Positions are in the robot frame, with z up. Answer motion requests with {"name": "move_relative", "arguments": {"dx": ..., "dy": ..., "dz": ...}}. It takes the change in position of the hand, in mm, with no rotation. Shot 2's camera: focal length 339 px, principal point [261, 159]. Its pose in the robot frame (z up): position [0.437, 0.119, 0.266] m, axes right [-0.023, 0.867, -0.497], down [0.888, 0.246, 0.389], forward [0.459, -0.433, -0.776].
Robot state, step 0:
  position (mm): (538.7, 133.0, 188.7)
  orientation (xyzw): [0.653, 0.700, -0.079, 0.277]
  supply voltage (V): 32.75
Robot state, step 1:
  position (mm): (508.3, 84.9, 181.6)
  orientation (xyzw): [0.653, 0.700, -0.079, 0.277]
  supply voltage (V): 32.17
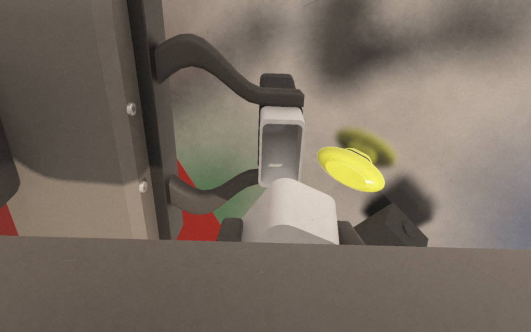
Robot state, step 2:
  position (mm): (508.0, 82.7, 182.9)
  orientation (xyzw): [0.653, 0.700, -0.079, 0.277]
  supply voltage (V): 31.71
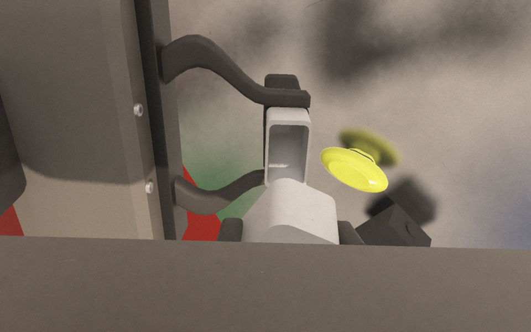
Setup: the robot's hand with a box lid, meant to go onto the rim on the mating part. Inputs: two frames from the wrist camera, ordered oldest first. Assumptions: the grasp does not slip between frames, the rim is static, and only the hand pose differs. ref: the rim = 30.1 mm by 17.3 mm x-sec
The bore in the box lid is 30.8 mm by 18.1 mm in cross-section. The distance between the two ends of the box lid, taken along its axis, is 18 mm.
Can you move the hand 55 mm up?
{"name": "move_relative", "arguments": {"dx": 0.0, "dy": 0.0, "dz": 55.0}}

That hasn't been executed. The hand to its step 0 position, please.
{"name": "move_relative", "arguments": {"dx": 30.7, "dy": 50.3, "dz": 5.8}}
